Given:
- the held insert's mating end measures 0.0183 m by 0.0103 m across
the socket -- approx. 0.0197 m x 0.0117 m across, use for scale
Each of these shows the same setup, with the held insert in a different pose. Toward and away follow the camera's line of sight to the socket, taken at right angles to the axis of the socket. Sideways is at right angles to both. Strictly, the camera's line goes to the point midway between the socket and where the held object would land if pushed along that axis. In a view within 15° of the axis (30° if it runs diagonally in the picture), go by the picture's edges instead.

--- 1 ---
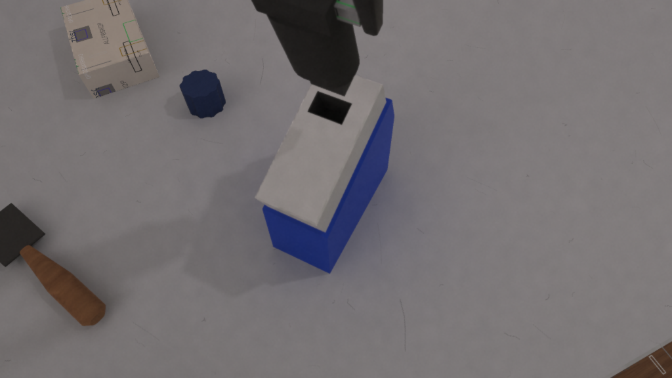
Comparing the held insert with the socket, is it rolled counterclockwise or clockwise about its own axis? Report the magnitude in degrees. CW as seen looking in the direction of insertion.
0°

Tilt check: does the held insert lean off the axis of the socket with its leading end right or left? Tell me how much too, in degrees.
1° left

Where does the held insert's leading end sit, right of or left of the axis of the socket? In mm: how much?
6.6 mm right

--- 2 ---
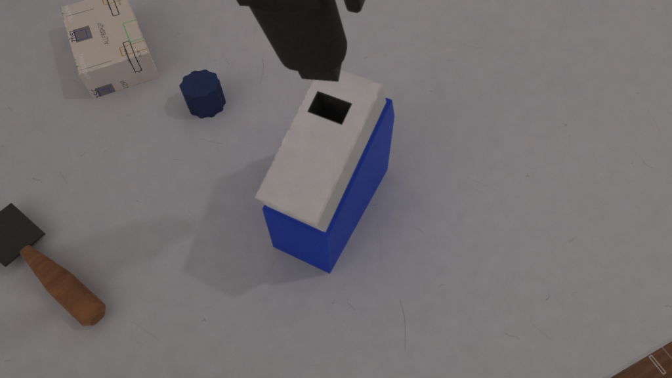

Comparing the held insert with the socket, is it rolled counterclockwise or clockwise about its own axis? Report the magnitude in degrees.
15° counterclockwise

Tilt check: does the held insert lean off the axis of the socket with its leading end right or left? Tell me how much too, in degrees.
0°

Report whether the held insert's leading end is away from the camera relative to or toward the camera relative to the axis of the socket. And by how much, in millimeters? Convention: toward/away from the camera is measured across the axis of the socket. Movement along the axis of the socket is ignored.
4.2 mm away

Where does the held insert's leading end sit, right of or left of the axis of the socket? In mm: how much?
4.2 mm right
